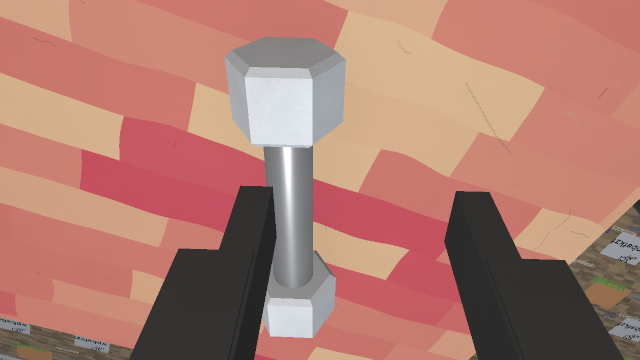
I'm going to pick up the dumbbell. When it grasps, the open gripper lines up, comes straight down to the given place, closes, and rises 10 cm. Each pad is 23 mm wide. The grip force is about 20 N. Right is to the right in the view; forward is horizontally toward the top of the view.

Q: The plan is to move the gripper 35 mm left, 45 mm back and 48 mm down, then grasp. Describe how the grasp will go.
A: It slips out of the fingers as they lift.

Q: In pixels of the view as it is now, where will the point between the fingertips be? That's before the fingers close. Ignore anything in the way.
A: (284, 218)

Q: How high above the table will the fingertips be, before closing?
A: 32 mm
